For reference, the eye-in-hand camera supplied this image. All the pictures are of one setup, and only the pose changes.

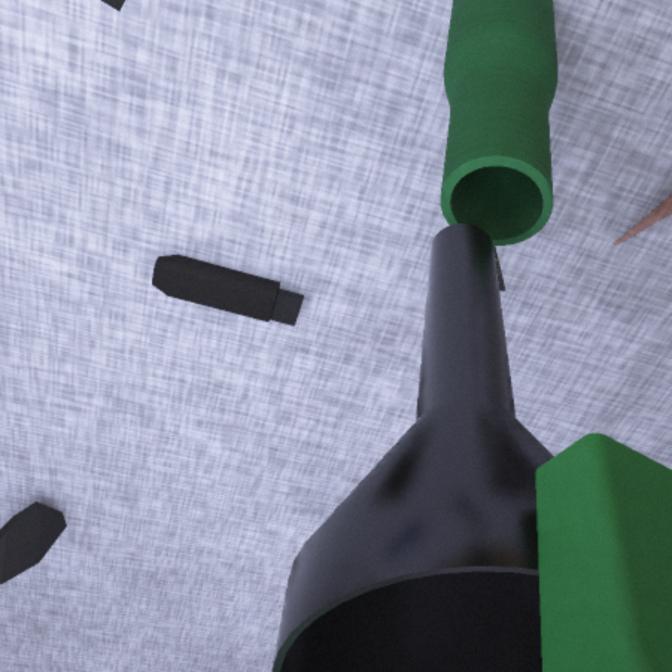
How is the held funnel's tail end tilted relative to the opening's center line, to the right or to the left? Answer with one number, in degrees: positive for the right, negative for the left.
3
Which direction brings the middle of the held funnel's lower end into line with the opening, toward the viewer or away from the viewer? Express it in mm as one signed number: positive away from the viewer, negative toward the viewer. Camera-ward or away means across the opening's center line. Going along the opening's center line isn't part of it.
-2
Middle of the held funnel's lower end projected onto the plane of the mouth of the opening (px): [465, 210]

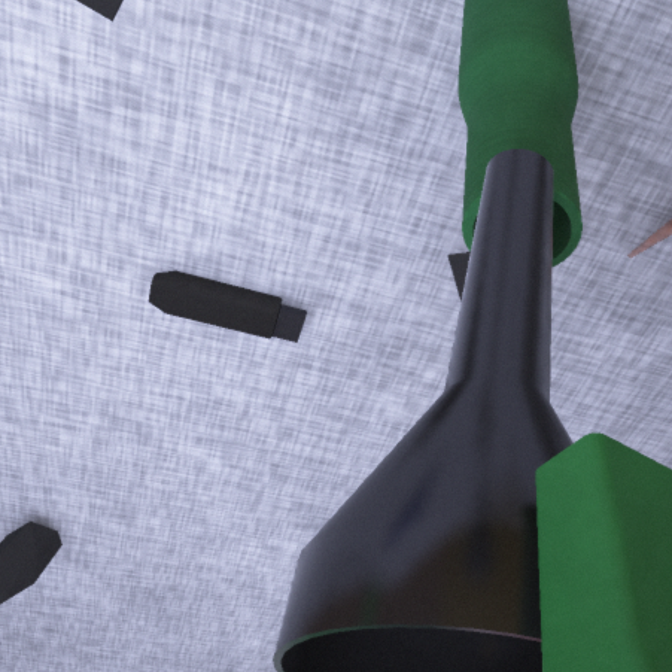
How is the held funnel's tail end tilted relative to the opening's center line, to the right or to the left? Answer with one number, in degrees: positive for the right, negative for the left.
-5
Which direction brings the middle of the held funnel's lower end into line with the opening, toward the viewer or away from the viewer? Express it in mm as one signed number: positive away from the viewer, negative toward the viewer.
13
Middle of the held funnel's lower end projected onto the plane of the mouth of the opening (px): [519, 170]

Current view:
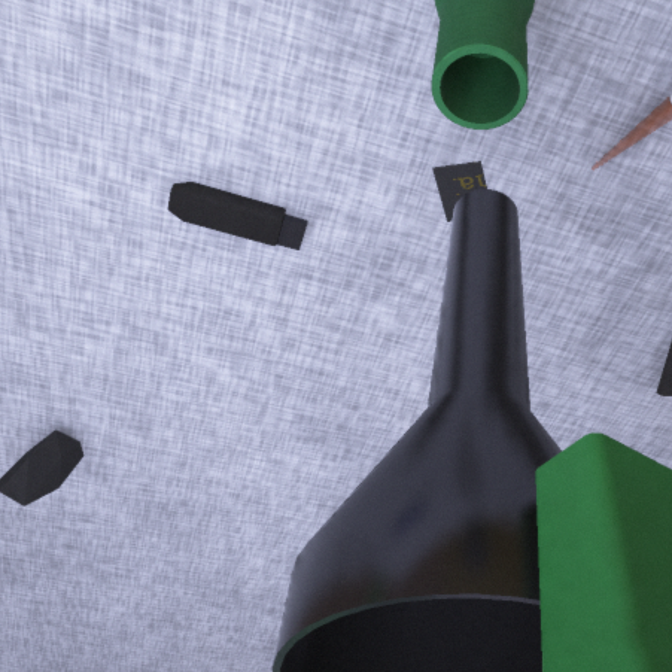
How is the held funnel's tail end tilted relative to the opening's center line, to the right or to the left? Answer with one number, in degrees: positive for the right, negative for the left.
0
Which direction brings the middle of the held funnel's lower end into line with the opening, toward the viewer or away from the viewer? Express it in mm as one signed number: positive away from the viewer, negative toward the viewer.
3
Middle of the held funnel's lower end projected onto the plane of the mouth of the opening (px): [490, 77]

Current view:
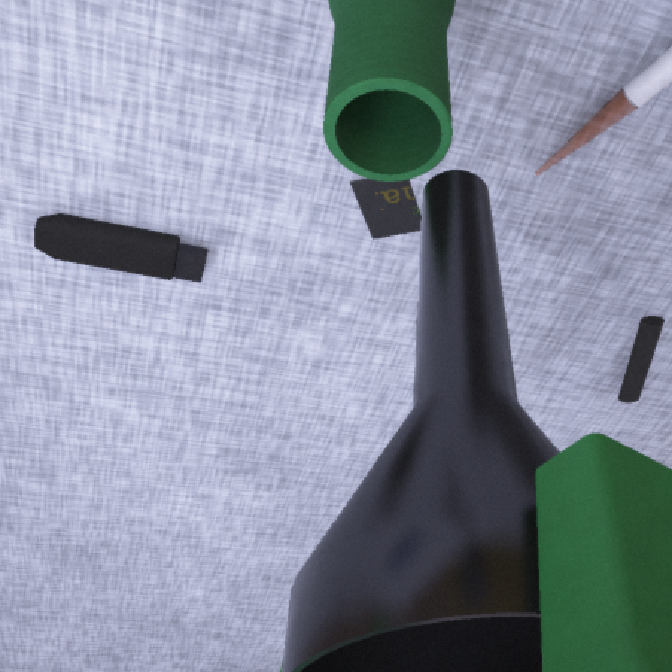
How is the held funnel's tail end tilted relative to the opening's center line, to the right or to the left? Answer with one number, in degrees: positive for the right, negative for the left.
-1
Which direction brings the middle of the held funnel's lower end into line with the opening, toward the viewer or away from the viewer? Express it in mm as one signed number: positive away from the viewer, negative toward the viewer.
-8
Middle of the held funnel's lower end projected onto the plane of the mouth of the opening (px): [454, 172]

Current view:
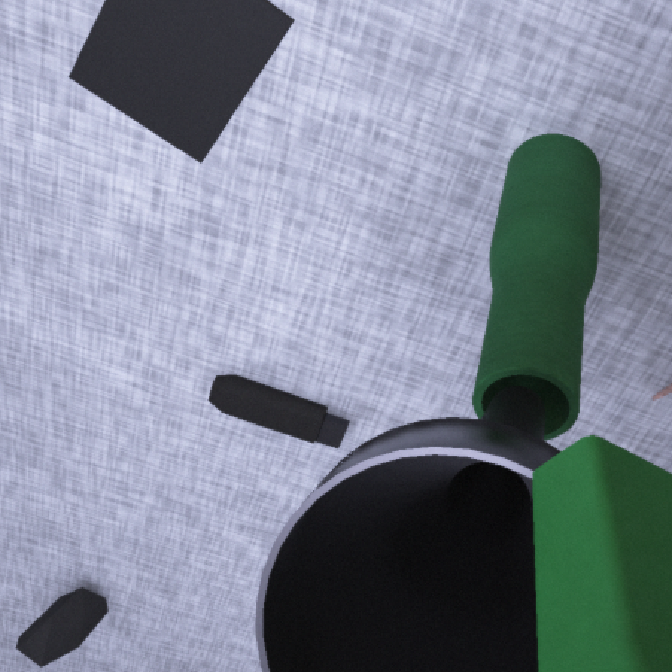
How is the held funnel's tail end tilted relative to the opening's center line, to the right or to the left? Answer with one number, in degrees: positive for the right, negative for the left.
-3
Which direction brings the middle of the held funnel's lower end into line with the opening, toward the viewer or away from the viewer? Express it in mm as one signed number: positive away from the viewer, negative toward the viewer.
1
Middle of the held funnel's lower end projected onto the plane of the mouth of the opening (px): [518, 402]

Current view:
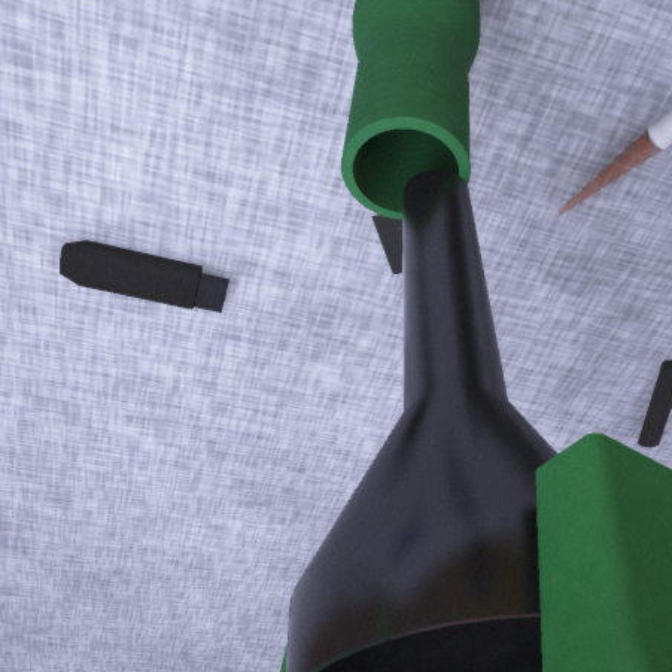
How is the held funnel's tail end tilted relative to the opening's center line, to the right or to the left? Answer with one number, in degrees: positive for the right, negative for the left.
5
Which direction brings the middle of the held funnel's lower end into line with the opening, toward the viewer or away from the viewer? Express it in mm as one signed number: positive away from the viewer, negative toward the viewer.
-4
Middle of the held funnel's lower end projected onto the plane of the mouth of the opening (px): [436, 192]

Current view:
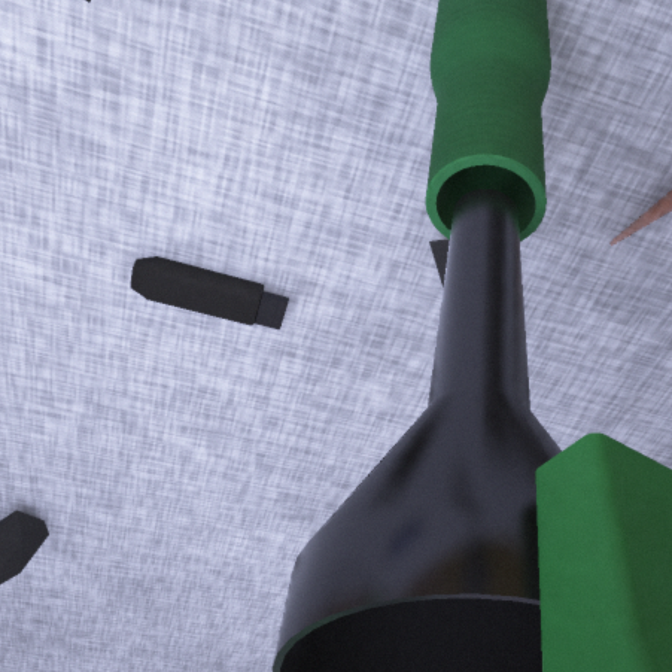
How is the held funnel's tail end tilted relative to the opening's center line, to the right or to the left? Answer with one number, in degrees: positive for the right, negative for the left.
0
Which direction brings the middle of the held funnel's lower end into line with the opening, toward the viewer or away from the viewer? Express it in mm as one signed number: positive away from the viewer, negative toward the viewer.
0
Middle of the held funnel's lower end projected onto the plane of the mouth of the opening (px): [485, 205]

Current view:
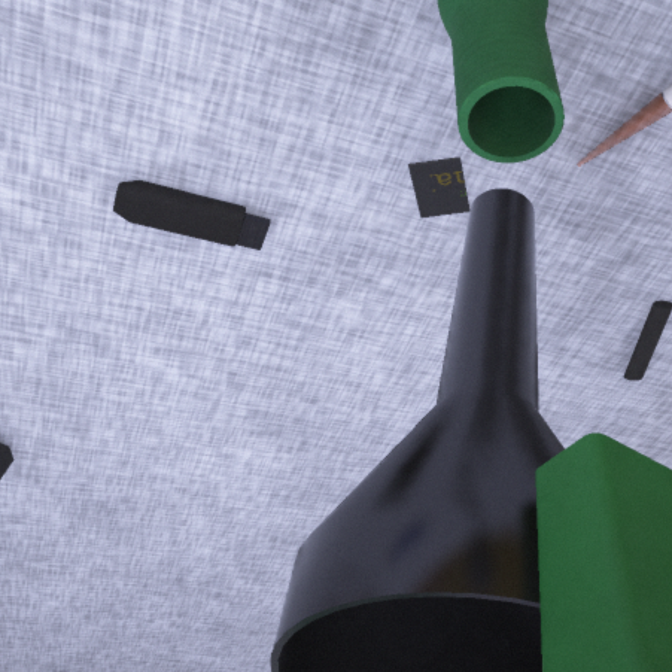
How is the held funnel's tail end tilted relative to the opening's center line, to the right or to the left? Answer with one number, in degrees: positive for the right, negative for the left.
-7
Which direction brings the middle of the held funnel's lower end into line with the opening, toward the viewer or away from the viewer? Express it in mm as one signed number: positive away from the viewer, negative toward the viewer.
2
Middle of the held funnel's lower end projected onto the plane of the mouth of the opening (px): [490, 115]
